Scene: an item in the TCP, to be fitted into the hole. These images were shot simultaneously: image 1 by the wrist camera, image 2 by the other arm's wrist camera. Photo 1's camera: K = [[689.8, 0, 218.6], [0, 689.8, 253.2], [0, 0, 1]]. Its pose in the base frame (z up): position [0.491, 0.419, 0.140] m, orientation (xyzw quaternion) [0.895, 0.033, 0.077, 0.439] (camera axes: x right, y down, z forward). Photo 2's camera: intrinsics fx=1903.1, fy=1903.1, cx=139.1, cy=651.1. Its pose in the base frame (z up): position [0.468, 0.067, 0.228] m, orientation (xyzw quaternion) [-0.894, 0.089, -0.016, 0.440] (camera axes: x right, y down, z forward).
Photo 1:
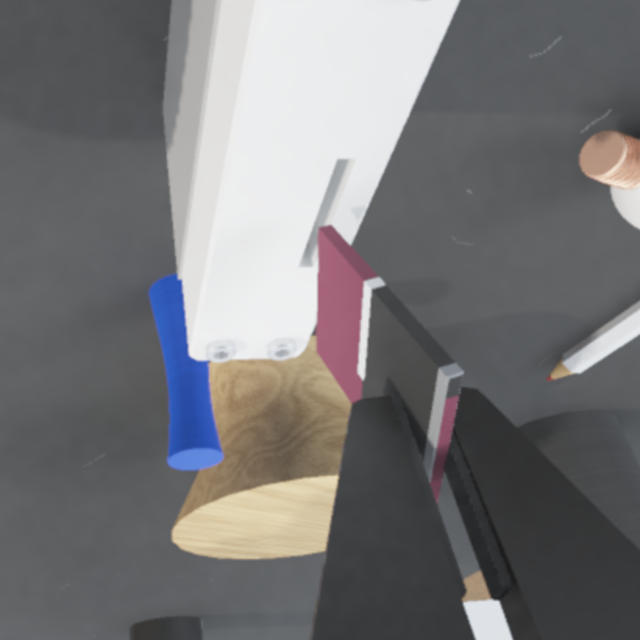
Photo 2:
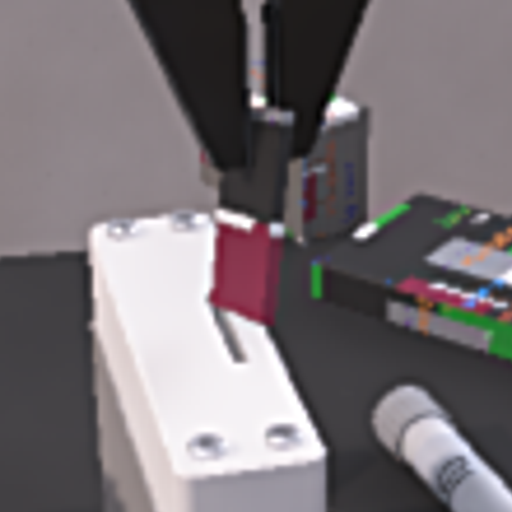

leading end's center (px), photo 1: (322, 290)
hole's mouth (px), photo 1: (324, 217)
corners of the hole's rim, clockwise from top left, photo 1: (337, 158), (356, 158), (313, 267), (297, 267)
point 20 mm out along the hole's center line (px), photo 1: (354, 333)
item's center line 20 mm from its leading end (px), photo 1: (389, 378)
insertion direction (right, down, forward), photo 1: [-0.11, -0.79, 0.60]
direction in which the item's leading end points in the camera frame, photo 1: [-0.32, -0.53, 0.78]
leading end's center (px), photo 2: (240, 315)
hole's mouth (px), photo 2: (225, 327)
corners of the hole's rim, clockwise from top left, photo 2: (202, 294), (218, 293), (250, 361), (233, 363)
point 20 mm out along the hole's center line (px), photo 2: (223, 215)
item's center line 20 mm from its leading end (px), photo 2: (252, 187)
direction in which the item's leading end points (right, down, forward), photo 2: [-0.08, 0.95, 0.30]
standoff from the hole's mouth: 6.8 mm
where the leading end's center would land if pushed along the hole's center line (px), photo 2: (241, 352)
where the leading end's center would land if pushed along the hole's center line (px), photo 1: (314, 255)
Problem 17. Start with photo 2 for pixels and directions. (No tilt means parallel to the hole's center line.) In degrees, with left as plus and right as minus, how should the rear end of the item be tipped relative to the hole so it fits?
+6°
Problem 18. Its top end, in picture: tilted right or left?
right
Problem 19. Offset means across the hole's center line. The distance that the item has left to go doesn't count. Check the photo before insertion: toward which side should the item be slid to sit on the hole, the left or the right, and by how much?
The left, 2.4 mm
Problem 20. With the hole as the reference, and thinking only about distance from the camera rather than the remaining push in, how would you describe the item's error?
Closer to the camera than the target
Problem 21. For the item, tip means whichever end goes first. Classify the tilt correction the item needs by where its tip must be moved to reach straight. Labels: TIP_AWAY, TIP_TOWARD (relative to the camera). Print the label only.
TIP_AWAY
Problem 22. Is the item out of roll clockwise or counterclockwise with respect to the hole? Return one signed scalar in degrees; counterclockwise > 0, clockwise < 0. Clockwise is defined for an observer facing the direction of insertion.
7
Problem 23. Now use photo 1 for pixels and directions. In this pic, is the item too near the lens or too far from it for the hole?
Too far
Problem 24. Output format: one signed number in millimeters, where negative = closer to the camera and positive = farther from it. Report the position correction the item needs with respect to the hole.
-8.6
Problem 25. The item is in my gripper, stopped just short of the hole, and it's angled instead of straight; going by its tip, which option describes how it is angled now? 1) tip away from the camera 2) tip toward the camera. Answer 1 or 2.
1
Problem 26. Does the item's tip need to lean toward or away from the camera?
It needs to lean toward the camera.
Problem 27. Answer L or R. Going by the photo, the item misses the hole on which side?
L
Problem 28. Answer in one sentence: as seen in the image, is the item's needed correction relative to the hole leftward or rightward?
Its needed correction is rightward.
